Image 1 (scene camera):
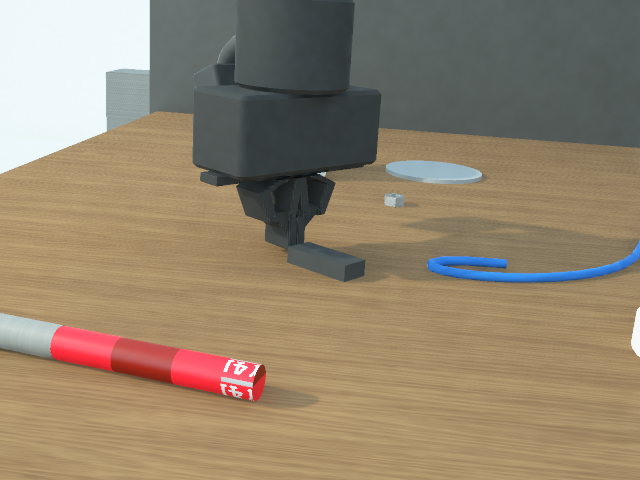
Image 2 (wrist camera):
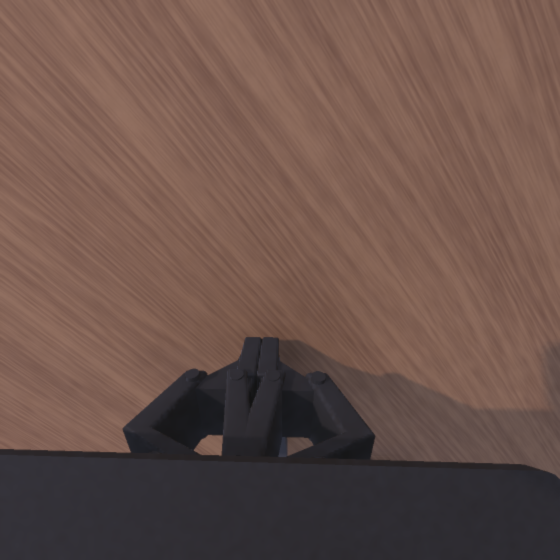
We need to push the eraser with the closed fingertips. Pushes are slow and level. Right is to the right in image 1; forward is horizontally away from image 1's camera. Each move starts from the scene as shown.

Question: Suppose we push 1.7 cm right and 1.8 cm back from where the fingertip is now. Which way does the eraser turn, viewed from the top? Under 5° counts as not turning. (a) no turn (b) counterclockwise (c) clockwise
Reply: a

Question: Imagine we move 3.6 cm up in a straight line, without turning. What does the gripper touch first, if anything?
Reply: Nothing

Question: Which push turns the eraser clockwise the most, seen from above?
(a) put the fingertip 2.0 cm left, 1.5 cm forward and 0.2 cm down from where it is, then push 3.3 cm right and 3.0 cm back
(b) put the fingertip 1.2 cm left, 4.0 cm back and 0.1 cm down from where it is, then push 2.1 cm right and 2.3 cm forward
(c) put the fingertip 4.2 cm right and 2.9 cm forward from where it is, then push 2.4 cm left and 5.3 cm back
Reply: (b)

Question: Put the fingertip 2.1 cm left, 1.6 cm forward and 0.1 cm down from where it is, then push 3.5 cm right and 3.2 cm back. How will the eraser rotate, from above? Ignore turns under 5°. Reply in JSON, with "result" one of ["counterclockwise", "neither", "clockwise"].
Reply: {"result": "neither"}

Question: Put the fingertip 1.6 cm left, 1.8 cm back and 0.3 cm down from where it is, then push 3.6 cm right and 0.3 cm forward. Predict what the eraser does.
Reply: It slides, and turns clockwise by about 35° (seen from above).

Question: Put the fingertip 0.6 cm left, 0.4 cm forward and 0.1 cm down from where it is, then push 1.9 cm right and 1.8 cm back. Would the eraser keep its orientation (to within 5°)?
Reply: Yes.

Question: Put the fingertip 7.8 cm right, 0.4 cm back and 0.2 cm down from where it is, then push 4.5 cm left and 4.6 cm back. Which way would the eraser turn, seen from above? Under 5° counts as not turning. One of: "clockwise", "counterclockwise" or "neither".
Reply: clockwise

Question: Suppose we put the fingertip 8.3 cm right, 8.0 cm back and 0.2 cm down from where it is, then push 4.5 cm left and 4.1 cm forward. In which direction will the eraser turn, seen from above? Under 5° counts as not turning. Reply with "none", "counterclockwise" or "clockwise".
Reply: none

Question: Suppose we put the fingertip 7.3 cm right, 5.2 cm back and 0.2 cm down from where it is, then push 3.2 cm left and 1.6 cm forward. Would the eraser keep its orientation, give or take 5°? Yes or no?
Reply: Yes
